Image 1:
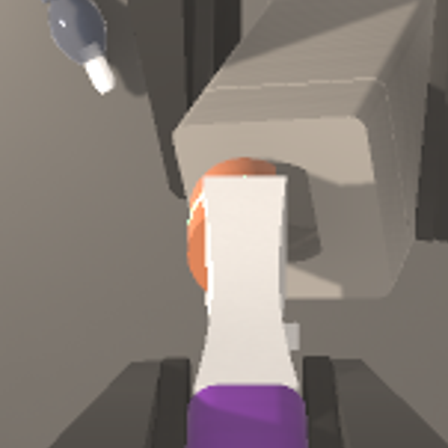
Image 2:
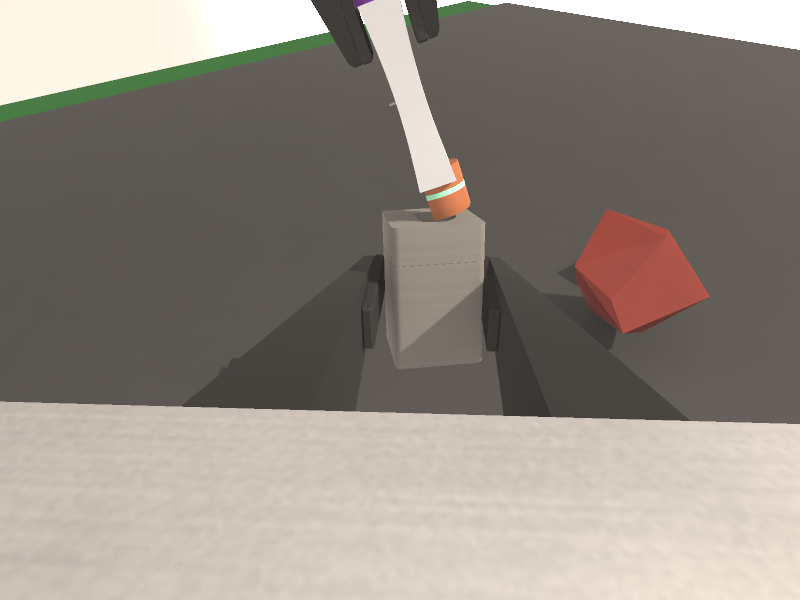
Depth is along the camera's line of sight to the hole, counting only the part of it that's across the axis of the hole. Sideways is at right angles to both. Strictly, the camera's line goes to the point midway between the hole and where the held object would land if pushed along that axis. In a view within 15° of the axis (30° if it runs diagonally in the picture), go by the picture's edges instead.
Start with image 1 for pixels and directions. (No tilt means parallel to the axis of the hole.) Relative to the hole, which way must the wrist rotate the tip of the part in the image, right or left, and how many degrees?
Right, 14.2 degrees

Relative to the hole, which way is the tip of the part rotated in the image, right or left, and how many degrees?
Left, 14.2 degrees

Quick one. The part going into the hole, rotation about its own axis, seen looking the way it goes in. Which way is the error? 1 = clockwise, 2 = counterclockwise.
1

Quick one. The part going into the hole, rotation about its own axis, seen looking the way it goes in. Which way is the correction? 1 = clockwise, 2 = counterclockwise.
2

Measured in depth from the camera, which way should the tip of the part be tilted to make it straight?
Toward the camera

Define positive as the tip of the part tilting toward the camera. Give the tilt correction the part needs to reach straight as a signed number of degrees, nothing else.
11.1

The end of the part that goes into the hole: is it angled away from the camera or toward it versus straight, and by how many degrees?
Away from the camera, 11.1°

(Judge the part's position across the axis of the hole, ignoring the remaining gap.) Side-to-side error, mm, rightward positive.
-3.7 mm

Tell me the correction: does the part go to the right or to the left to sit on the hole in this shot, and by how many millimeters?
To the right, 3.7 millimeters

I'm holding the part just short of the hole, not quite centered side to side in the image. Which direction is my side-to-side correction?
Rightward.
